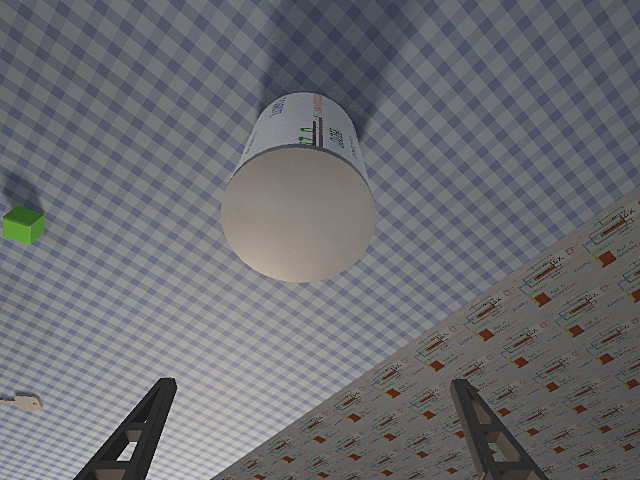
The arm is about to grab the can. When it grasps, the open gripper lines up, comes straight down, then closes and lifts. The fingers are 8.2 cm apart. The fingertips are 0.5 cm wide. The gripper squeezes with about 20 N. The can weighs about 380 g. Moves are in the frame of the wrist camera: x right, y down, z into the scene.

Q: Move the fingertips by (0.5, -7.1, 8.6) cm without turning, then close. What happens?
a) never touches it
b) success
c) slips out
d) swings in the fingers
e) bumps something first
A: e
